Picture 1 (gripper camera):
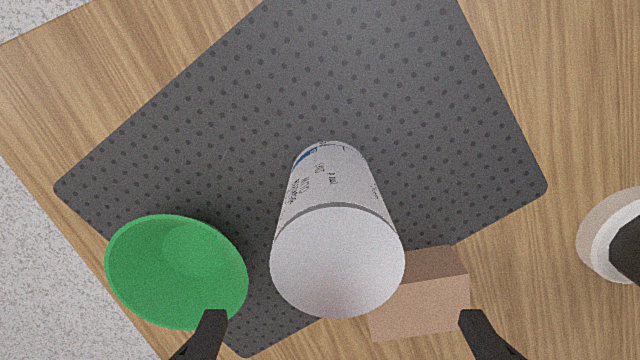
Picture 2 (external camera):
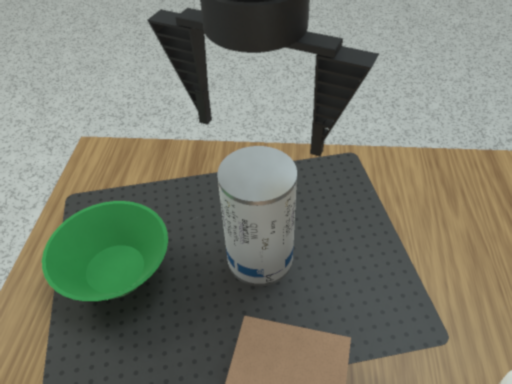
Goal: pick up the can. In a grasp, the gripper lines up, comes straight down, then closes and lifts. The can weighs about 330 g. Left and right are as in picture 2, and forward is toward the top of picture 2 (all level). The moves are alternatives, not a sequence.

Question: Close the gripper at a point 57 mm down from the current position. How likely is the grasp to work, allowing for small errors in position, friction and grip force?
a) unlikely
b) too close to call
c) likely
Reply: c

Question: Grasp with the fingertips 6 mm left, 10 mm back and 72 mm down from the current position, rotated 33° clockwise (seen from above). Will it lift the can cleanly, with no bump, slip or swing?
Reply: Yes.

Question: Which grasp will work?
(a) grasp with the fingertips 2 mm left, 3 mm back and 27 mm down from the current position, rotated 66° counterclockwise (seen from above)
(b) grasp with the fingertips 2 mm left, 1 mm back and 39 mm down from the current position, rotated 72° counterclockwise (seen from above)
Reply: (b)
